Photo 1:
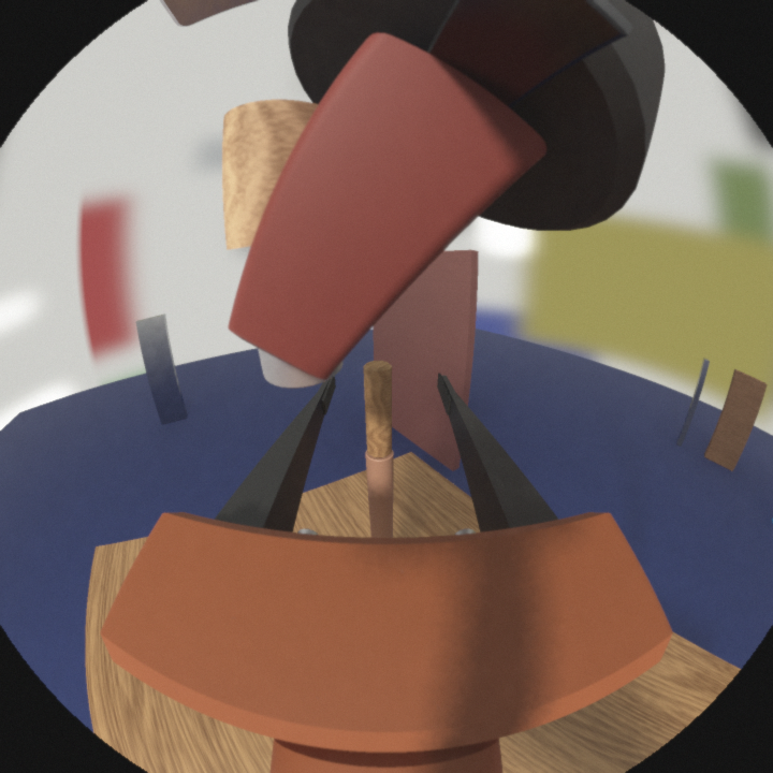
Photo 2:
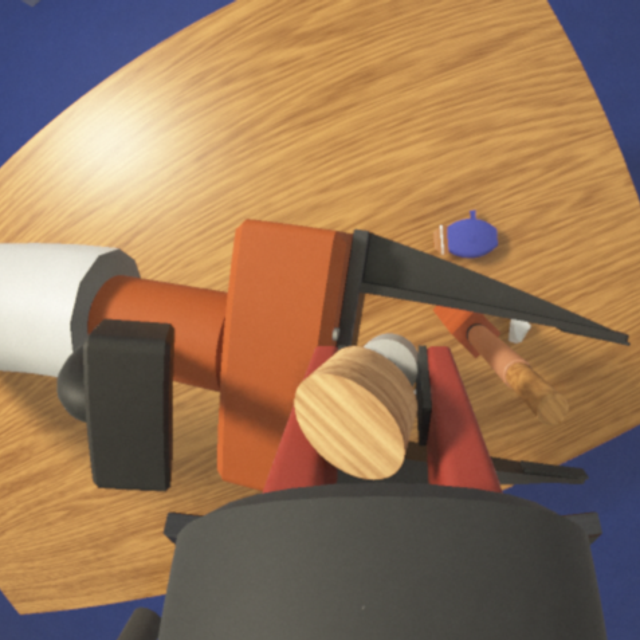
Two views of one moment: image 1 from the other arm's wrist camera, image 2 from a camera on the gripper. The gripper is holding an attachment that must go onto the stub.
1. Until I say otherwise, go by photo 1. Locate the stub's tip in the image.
(377, 363)
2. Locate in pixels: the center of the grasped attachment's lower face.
(303, 367)
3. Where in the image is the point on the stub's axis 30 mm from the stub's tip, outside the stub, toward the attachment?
(376, 297)
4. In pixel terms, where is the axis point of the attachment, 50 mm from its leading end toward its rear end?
(288, 127)
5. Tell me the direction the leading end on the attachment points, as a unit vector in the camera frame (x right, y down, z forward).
[-0.01, 0.85, 0.53]
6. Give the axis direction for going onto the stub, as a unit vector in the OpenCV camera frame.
[0.01, 0.93, 0.38]
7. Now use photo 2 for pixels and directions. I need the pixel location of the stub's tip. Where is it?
(554, 410)
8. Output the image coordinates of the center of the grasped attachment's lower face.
(390, 362)
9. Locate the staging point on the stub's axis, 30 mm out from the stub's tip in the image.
(586, 443)
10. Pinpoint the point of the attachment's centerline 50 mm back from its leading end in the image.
(350, 425)
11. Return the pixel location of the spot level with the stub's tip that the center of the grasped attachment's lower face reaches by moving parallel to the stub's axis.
(389, 347)
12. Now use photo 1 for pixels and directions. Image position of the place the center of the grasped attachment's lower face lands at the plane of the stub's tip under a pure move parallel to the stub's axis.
(313, 445)
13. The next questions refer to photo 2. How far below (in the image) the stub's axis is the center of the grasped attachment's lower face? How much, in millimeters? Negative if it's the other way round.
-24.5
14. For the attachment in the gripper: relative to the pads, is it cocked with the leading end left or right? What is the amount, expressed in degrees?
Right, 10°
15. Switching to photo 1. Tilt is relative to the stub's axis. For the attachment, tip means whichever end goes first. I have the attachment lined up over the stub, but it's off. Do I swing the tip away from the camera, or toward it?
Toward the camera.
